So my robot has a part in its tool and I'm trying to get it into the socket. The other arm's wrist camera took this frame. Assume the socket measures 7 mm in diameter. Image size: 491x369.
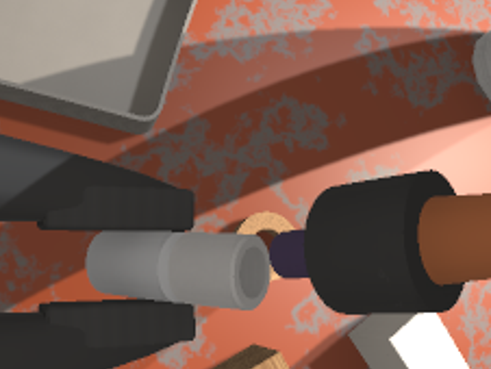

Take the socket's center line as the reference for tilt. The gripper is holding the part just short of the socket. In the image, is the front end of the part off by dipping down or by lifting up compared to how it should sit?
down
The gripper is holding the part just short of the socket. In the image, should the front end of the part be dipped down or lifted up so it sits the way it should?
up
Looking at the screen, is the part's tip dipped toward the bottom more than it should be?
Yes
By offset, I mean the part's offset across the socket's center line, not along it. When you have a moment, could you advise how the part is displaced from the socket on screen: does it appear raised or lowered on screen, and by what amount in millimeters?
Raised, 2.5 mm
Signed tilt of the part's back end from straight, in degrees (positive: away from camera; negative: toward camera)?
-15°
